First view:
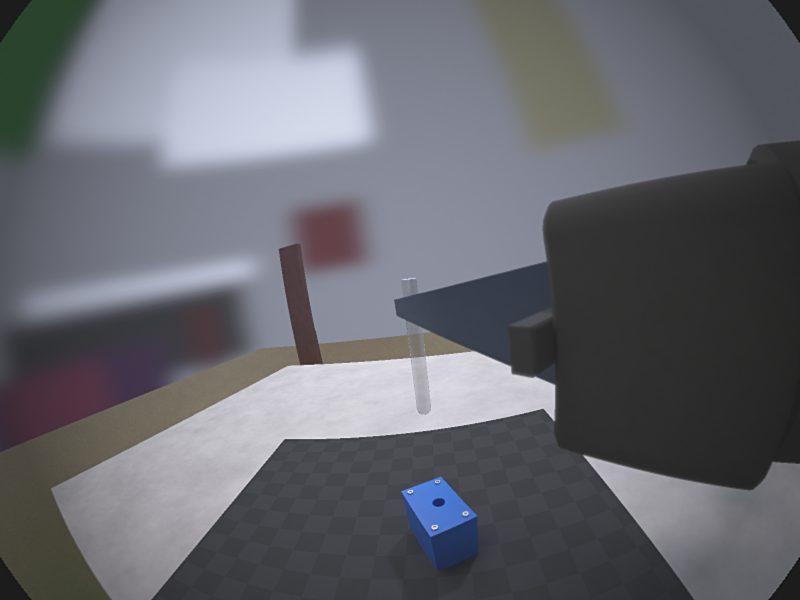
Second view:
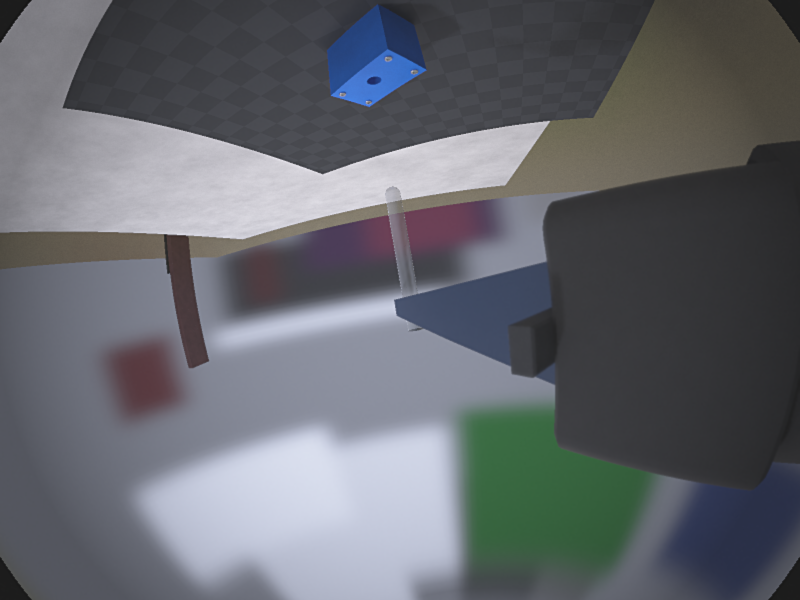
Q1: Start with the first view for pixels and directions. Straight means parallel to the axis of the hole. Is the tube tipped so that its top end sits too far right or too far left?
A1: right
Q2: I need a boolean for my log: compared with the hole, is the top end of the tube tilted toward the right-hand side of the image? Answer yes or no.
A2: yes
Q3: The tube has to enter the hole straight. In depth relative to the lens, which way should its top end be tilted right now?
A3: Away from the lens
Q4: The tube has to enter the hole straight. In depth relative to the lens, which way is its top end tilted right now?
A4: Toward the lens
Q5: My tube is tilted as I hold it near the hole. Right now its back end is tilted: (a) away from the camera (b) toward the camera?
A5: b
